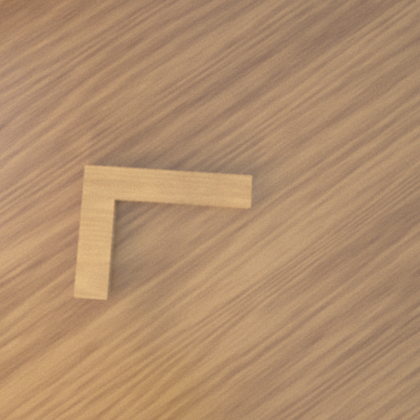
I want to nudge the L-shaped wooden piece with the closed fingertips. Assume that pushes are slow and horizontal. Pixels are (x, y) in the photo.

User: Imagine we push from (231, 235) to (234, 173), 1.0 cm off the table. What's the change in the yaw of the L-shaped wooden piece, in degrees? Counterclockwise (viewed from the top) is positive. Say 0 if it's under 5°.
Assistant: 21

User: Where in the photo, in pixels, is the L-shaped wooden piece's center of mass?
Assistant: (141, 208)

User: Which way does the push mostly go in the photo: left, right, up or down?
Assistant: up
